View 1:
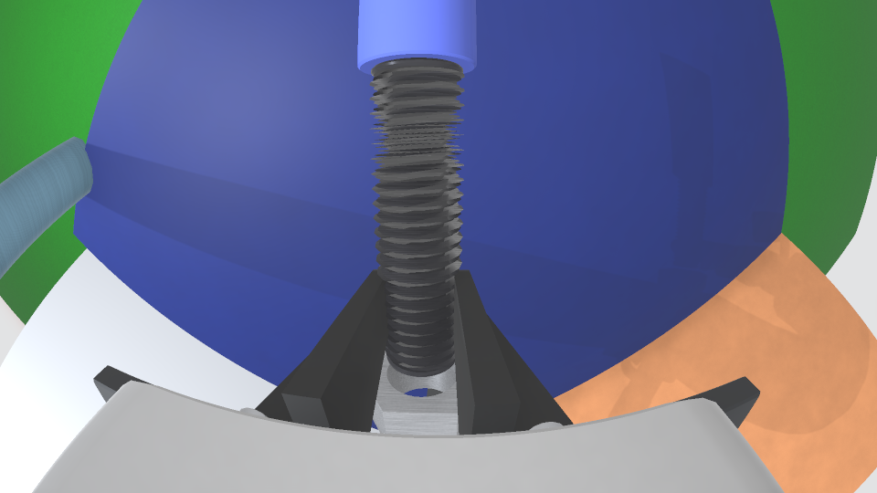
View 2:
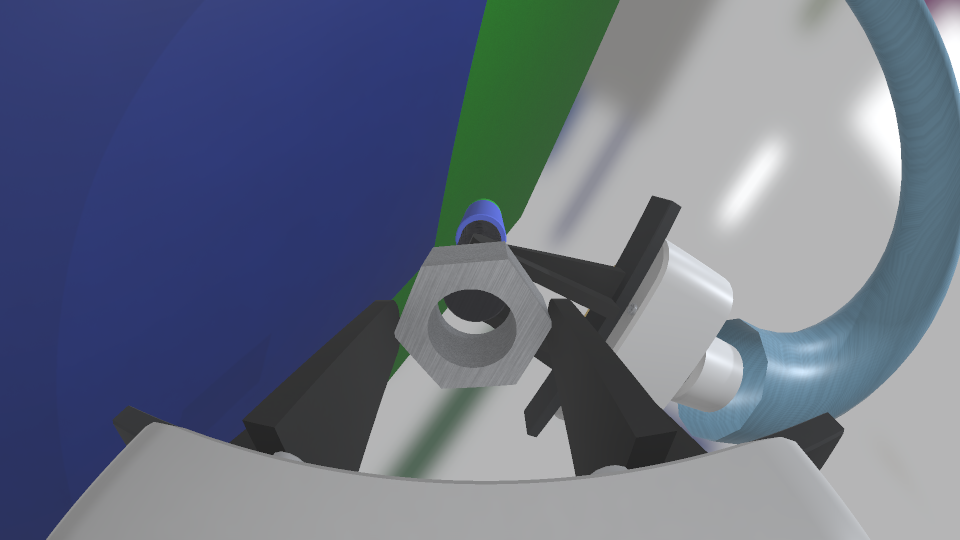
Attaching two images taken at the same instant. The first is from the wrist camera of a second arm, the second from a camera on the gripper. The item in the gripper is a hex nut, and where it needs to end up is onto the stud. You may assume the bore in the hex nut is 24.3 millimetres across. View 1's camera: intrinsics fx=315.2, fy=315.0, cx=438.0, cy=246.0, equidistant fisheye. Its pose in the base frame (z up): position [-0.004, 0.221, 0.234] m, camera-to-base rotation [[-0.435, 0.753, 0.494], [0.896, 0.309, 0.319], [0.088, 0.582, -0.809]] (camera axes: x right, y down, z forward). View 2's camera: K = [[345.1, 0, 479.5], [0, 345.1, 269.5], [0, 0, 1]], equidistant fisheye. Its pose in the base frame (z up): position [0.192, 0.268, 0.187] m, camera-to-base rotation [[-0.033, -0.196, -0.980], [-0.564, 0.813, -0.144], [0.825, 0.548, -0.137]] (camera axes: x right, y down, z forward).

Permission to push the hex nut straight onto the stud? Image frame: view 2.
Yes. It's lined up and straight, so slide it straight on.
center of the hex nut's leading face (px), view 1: (422, 371)
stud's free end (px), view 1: (422, 354)
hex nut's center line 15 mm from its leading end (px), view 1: (423, 400)
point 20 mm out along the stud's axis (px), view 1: (423, 396)
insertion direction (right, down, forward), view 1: [0.00, -0.94, -0.34]
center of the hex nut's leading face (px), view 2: (474, 301)
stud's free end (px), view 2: (475, 293)
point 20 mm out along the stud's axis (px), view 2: (472, 318)
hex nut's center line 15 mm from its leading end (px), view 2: (472, 322)
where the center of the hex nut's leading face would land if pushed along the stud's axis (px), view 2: (475, 292)
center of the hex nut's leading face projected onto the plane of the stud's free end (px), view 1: (421, 354)
